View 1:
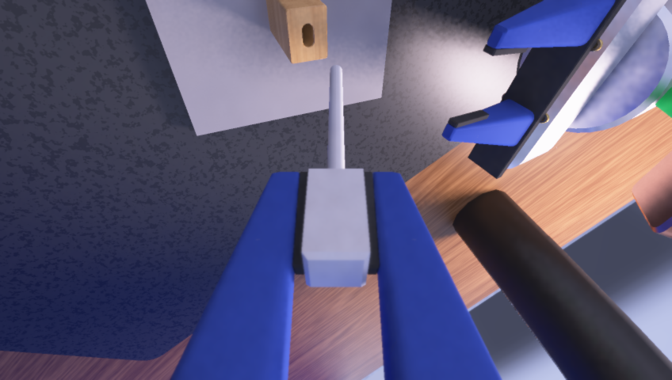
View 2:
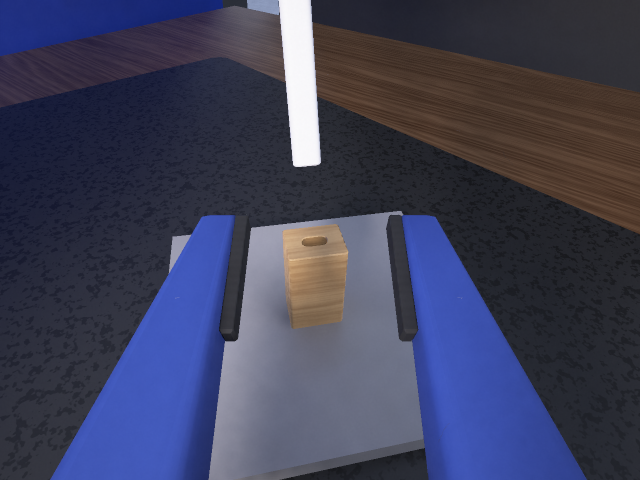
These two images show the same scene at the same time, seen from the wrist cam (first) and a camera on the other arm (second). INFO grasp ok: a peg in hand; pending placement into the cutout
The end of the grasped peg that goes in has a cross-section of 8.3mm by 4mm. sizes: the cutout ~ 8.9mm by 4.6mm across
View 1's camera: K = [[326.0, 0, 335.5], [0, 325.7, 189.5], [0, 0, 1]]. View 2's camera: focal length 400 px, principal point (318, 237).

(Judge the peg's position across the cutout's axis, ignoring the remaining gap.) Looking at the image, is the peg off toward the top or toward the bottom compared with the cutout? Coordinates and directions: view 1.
It's off toward the bottom of the image.
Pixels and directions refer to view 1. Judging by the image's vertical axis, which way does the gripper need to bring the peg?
Up
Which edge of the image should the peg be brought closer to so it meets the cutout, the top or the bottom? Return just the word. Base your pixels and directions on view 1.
top
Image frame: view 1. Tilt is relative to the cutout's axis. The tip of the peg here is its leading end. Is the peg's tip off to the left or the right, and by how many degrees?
The right, 21°
